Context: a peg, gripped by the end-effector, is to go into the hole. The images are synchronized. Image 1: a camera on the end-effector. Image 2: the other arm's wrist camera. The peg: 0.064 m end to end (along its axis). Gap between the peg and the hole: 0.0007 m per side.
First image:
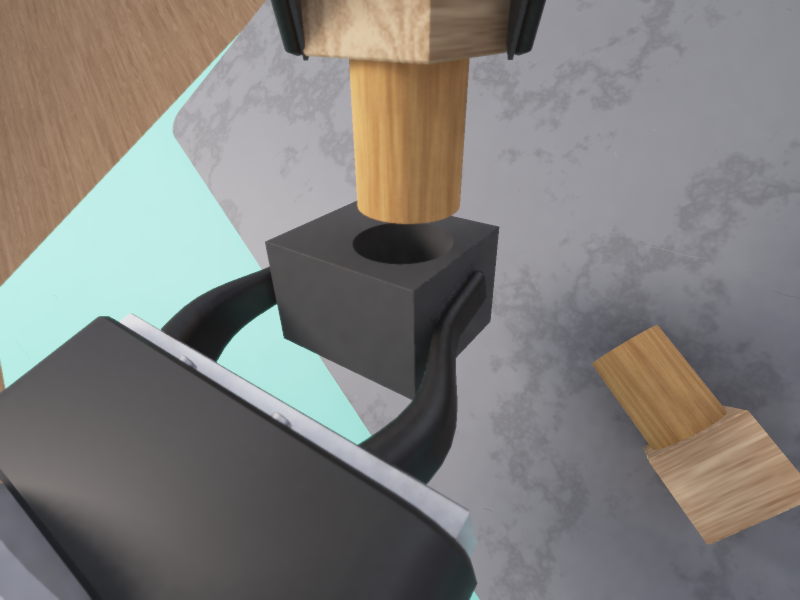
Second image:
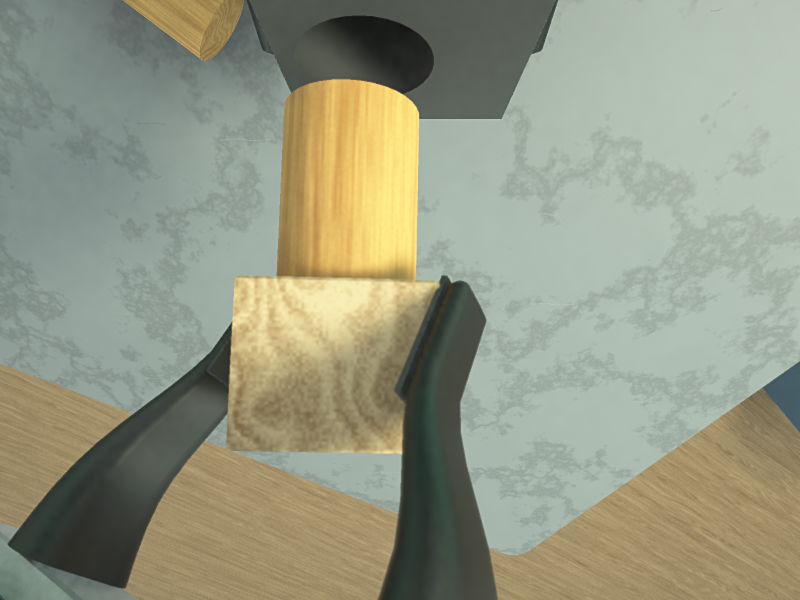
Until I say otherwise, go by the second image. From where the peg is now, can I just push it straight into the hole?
No. Shift the peg 3 mm to the right. Then slide it straight in.
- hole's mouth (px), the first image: [403, 241]
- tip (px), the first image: [408, 203]
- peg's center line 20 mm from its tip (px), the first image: [408, 126]
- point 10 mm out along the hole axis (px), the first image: [402, 208]
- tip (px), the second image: [352, 116]
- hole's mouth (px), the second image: [365, 63]
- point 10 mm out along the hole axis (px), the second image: [364, 109]
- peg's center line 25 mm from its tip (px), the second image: [348, 234]
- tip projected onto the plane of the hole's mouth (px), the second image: [353, 62]
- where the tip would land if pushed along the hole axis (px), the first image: [409, 243]
